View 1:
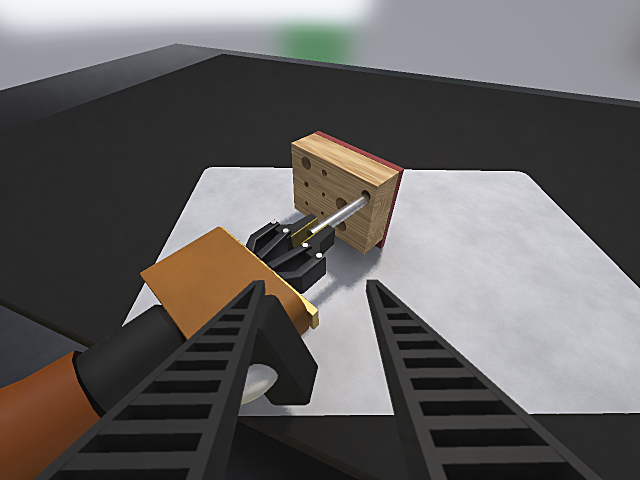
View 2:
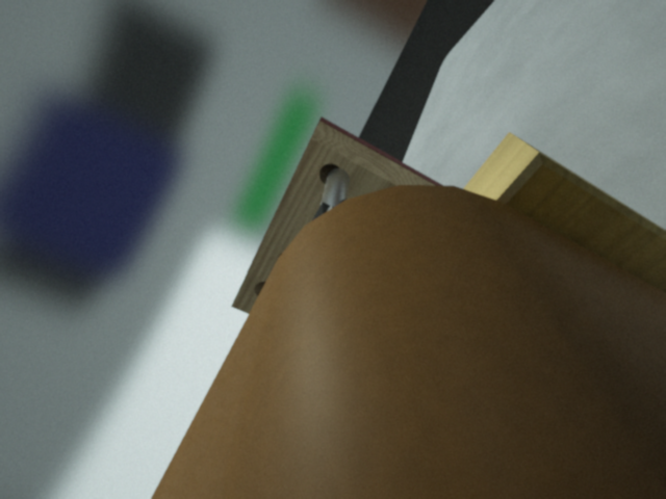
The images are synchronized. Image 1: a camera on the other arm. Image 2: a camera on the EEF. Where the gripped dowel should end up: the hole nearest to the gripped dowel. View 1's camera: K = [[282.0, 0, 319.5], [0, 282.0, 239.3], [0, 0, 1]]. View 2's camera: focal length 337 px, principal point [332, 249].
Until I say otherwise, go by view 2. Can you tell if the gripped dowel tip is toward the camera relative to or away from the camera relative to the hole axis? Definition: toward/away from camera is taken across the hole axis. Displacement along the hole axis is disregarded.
Away

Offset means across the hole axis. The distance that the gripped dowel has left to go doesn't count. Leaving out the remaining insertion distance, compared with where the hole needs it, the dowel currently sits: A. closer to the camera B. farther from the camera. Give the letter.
B

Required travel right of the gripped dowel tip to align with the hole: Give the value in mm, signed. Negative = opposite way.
-4.1

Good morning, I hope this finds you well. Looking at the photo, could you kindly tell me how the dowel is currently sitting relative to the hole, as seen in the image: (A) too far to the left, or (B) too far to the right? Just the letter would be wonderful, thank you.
B
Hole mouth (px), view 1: [365, 195]
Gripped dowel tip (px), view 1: [365, 198]
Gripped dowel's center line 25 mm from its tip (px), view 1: [348, 210]
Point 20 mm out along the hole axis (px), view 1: [352, 204]
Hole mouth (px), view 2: [330, 174]
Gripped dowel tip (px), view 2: [338, 179]
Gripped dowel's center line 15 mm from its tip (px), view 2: [336, 191]
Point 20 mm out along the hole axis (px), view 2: [326, 191]
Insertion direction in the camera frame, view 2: [0.08, -0.54, 0.84]
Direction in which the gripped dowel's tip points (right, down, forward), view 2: [0.08, -0.54, 0.84]
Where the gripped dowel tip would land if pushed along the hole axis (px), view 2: [338, 179]
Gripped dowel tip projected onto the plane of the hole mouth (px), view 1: [365, 198]
